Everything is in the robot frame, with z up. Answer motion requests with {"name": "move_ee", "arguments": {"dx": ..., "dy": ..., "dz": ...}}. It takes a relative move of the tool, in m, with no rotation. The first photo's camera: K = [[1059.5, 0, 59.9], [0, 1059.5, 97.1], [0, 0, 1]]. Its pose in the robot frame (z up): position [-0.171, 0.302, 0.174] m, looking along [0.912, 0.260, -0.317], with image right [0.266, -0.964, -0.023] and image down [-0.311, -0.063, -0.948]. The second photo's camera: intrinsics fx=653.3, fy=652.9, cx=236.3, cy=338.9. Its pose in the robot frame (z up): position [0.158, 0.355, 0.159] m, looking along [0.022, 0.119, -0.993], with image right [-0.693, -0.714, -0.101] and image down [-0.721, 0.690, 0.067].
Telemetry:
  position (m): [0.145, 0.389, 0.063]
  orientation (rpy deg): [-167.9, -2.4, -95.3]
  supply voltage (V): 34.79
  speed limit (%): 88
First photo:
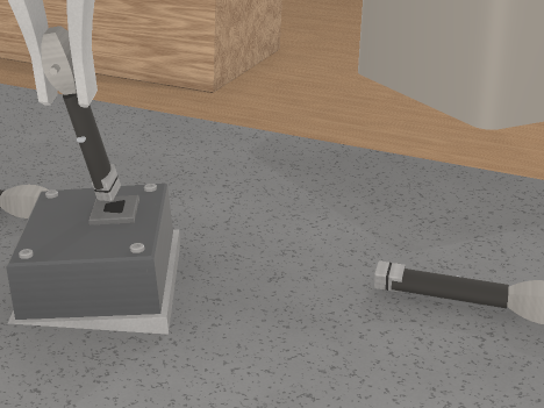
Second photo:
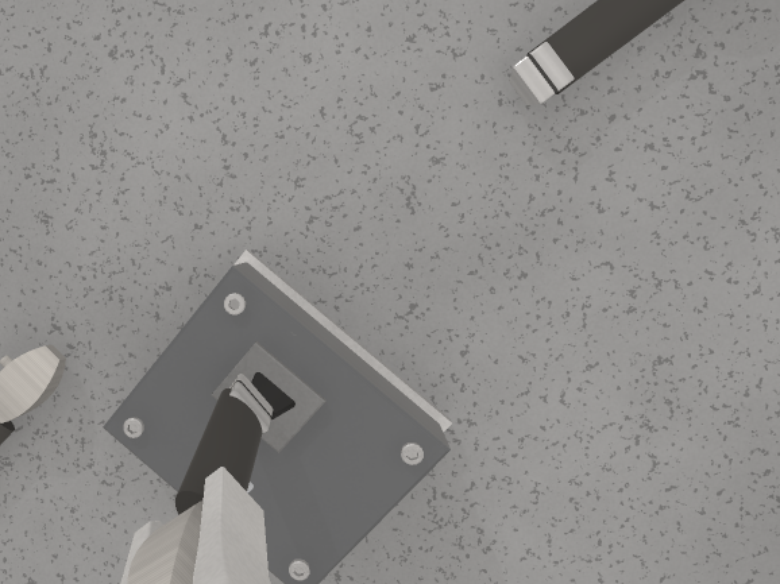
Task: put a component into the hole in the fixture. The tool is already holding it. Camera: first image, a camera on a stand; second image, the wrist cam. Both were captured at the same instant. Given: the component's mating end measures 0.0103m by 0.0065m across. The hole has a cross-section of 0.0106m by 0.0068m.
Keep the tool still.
{"name": "move_ee", "arguments": {"dx": 0.000, "dy": 0.000, "dz": 0.000}}
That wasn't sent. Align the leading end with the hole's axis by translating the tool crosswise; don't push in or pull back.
{"name": "move_ee", "arguments": {"dx": -0.003, "dy": -0.002, "dz": 0.000}}
